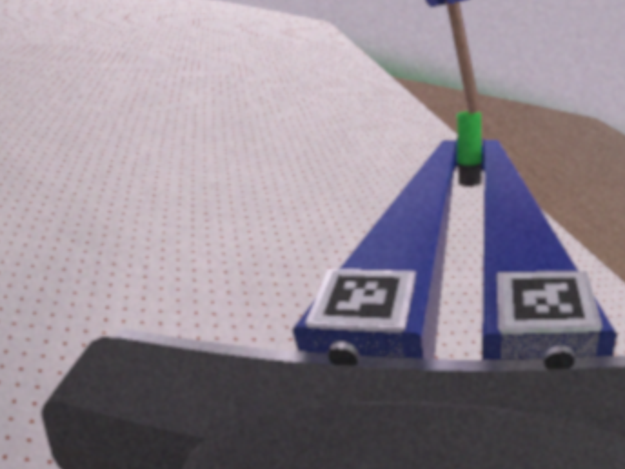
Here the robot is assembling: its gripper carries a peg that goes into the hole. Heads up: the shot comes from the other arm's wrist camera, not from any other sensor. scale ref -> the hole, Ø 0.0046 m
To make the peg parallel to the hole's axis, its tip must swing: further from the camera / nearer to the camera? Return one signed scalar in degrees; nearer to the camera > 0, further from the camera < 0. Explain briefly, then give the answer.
If it were straight, the peg would be seen about 80° from end-on
It's seen about 79° from end-on
Its rear end leans 80 - 79 = 1° nearer to the camera, so its tip points further from the camera
Final answer: 1

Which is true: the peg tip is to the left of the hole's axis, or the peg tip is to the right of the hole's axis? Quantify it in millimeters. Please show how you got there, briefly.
Tip at (474, 111), hole at (469, 113)
Gap along the axis ≈ 1.0 mm
Pushed straight in, it lands at (474, 114)
Its miss has a component of 5.8 px to the right
Scale that way ≈ 3.09 px/mm
Offset = 5.8 / 3.09 = 1.9 mm
Final answer: Right, 1.9 mm
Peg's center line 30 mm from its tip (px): (456, 19)
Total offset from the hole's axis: 3.4 mm
